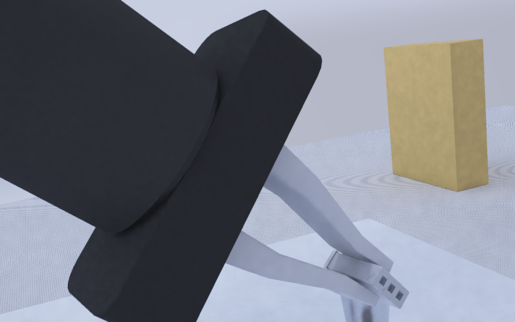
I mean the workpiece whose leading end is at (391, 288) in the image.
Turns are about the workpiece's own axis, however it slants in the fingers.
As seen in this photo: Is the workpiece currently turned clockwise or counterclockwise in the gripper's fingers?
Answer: clockwise
